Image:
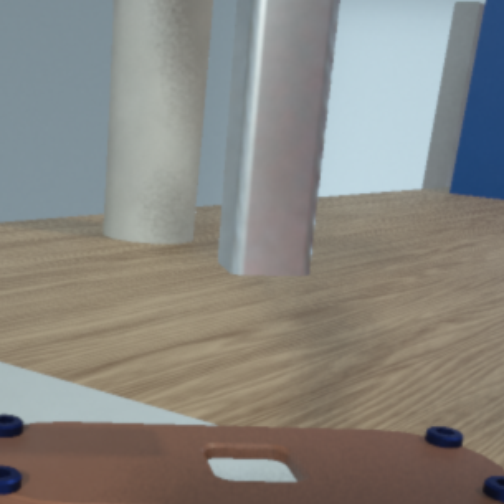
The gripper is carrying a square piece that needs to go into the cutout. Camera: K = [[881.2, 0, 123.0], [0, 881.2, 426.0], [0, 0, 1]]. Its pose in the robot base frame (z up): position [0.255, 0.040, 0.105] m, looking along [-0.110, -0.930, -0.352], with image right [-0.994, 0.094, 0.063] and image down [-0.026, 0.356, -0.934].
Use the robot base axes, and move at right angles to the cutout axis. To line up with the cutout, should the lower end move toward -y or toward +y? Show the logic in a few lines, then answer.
Move to the right ≈ 2.2 mm, along [-0.96, 0.27, 0.00]
Move further from the camera ≈ -6.1 mm, along [-0.27, -0.96, 0.00]
y: 2.2 × 0.27 + -6.1 × -0.96 = 6.4 mm
So: +y
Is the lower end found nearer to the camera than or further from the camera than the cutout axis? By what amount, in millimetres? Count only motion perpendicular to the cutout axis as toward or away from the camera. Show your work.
Lower end at (262, 267), cutout at (253, 461)
Gap along the axis ≈ 28.4 mm
Pushed straight in, it lands at (241, 445)
Its miss has a component of 14.4 px further from the camera
Scale that way ≈ 2.35 px/mm
Offset = 14.4 / 2.35 = 6.1 mm
So: Further, 6.1 mm
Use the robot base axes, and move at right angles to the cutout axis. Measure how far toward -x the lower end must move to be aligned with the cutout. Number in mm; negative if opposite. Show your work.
Move to the right ≈ 2.2 mm, along [-0.96, 0.27, 0.00]
Move further from the camera ≈ -6.1 mm, along [-0.27, -0.96, 0.00]
x: 2.2 × -0.96 + -6.1 × -0.27 = -0.5 mm
So: +0.5
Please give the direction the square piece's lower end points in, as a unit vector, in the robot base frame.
[-0.03, -0.01, -1.00]
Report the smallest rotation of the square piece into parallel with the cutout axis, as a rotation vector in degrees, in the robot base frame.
[0, -2, 0]
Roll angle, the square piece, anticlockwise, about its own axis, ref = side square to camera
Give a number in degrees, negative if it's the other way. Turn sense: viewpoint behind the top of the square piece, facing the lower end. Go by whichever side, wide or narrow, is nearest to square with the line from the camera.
+15
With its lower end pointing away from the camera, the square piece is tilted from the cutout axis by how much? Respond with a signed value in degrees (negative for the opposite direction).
+1
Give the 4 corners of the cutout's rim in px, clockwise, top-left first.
(202, 443), (284, 445), (309, 480), (218, 478)
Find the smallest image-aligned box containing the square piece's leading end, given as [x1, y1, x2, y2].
[215, 259, 312, 276]
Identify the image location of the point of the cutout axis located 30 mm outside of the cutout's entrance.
(277, 265)
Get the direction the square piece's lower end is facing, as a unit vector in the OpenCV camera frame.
[-0.04, 0.93, 0.36]
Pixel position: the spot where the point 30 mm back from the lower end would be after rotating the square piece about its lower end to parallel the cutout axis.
(288, 47)
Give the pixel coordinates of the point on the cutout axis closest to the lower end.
(276, 276)
